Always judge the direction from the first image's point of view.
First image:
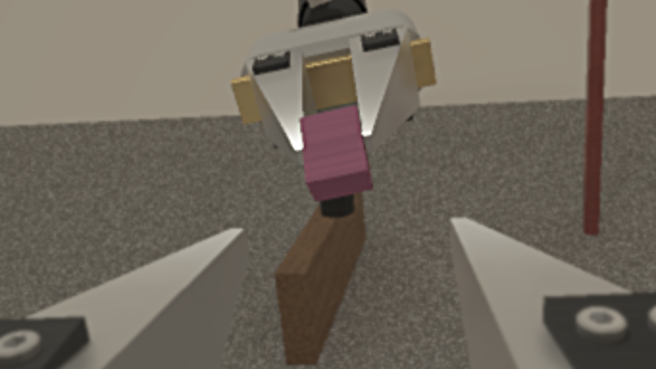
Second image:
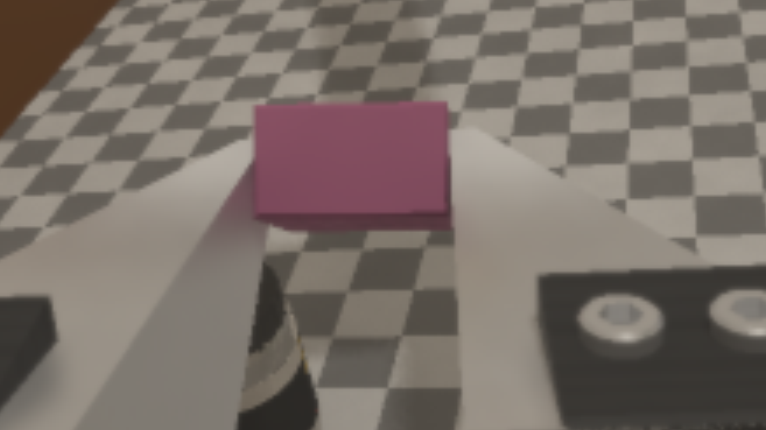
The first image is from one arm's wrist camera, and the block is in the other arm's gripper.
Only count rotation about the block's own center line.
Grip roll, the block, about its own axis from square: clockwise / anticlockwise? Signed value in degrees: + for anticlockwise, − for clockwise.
2
